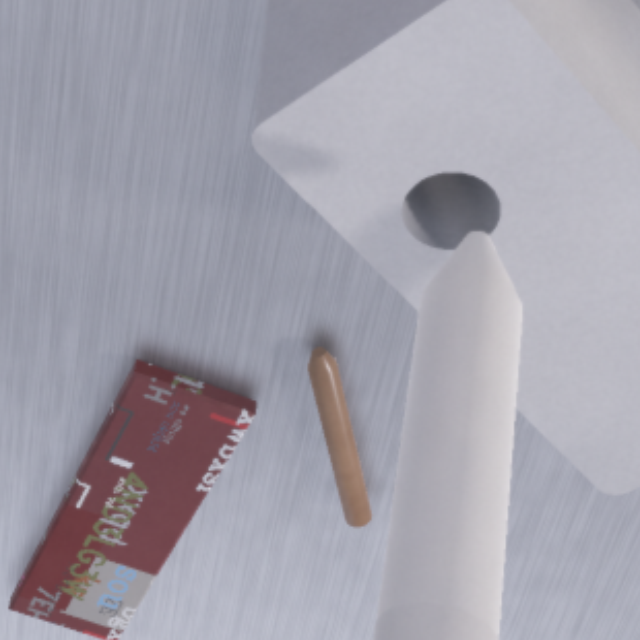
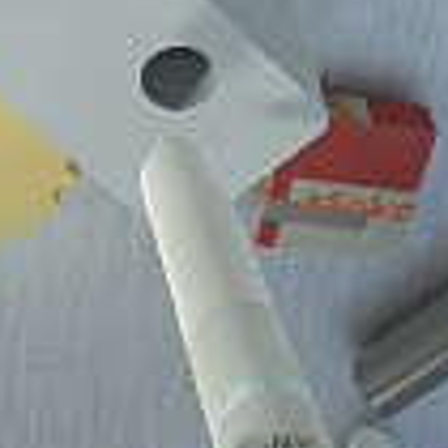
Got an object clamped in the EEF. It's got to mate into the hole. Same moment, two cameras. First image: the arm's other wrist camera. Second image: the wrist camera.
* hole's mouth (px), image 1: (451, 211)
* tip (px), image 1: (478, 239)
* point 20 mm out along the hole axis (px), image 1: (460, 337)
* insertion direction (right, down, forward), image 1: [0.07, -0.55, 0.83]
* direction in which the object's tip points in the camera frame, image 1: [0.19, -0.66, 0.73]
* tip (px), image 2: (167, 142)
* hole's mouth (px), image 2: (178, 78)
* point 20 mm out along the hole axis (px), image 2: (186, 167)
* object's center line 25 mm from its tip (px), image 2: (201, 241)
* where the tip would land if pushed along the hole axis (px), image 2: (164, 102)
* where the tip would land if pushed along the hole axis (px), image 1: (472, 184)
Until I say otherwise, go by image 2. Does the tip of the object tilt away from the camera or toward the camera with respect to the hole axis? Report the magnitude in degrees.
away, 8°
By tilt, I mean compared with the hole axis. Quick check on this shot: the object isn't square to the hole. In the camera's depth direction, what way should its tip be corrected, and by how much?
Toward the camera, 8°
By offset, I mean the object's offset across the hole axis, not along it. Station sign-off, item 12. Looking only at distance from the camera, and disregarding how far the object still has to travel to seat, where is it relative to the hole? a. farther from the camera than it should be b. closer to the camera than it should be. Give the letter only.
a
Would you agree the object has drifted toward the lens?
No
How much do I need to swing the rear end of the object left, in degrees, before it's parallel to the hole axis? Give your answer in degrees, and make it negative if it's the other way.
7
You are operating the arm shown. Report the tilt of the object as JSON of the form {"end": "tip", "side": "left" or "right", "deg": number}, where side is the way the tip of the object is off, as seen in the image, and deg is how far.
{"end": "tip", "side": "left", "deg": 7}
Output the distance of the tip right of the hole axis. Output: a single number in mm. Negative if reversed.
-2.2
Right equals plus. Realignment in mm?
2.2 mm
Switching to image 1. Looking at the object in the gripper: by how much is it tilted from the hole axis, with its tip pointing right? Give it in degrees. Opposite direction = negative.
8
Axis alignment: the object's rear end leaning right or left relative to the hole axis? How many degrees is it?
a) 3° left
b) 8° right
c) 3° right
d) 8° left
d
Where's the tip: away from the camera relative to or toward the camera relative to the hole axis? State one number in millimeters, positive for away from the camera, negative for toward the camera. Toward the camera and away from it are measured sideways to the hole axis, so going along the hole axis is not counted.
-3.5
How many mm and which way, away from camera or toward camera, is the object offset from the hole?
3.5 mm toward the camera.
